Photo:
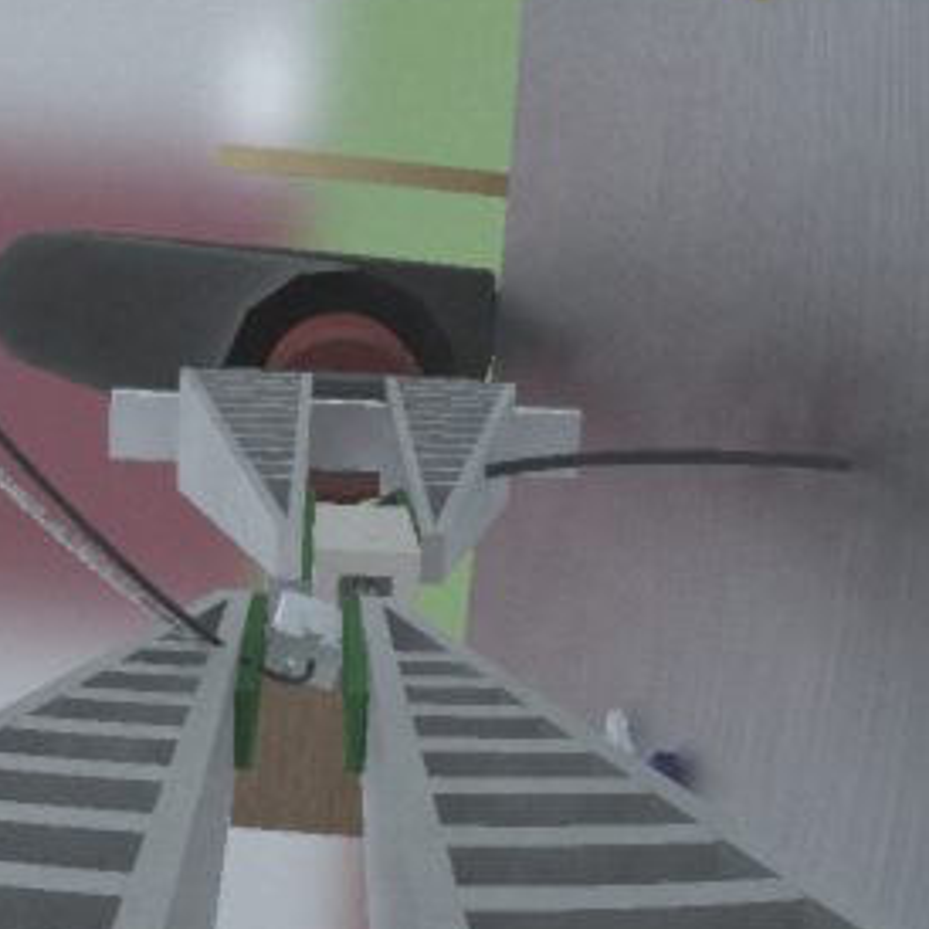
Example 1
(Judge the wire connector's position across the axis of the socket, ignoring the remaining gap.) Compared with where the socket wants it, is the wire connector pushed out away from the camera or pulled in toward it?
Pulled in

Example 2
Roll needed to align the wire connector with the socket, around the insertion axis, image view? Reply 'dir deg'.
ccw 16

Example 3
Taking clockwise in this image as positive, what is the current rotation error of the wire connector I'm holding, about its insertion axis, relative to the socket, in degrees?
+16°

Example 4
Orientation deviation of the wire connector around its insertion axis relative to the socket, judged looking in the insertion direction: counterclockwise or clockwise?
clockwise

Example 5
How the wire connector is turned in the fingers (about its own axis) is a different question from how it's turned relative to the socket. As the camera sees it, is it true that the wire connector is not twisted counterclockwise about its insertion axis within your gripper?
Yes

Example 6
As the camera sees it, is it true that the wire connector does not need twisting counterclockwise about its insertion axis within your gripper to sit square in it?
No

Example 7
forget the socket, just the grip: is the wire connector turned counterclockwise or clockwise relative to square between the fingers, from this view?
clockwise

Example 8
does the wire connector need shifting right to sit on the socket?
yes
